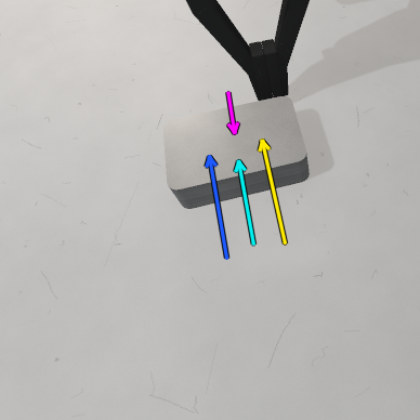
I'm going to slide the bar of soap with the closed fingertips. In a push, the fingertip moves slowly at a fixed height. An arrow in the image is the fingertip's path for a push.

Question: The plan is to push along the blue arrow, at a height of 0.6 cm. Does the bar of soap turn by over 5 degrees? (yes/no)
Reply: yes
